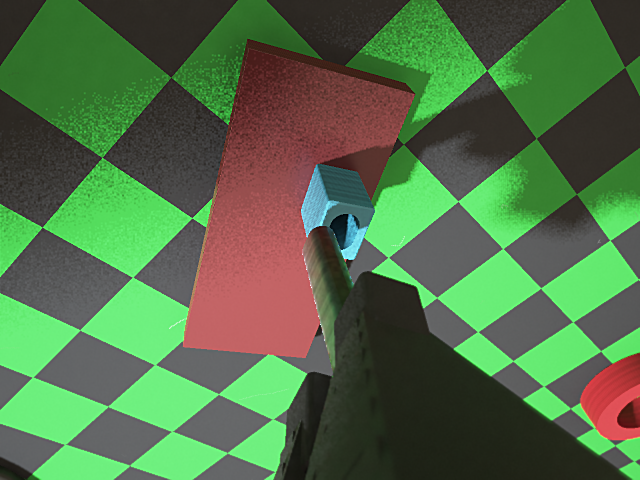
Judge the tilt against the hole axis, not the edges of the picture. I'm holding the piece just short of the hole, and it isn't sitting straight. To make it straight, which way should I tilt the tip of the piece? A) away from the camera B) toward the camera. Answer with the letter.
B
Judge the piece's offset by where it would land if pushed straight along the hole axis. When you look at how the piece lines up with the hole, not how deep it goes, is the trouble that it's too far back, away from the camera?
No
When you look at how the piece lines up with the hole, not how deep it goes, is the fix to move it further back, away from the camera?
Yes
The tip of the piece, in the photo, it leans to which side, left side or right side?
left
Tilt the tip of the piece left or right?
Right
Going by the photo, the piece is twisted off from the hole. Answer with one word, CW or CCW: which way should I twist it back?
CCW
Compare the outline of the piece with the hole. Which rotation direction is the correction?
Counterclockwise
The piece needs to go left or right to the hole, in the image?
Right
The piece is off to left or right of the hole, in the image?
Left
